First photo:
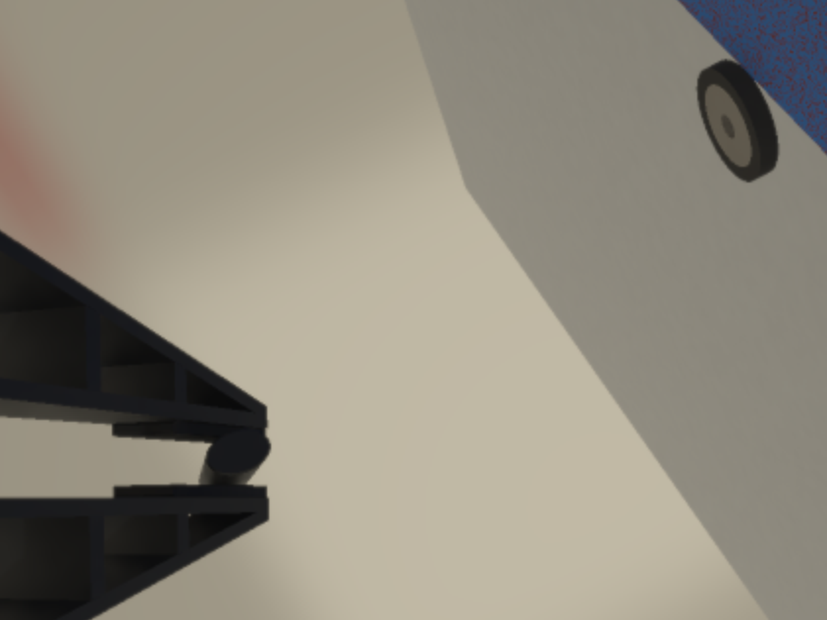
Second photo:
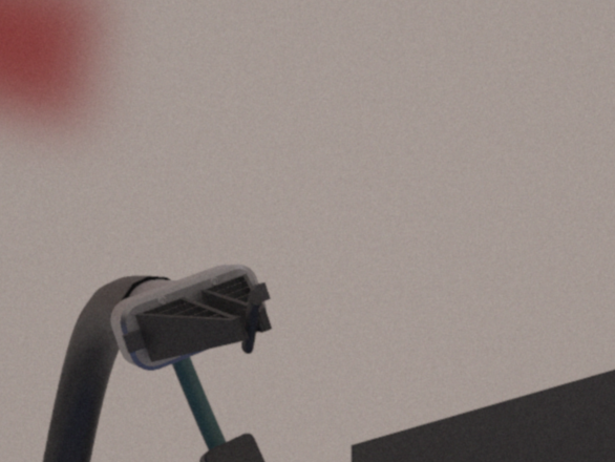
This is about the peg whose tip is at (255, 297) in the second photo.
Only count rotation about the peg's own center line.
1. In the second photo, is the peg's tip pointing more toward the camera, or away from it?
Toward
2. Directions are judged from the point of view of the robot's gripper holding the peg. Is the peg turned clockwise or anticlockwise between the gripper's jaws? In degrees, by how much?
Anticlockwise, 20.9°
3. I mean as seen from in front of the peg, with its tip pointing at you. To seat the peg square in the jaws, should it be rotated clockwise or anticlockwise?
Anticlockwise
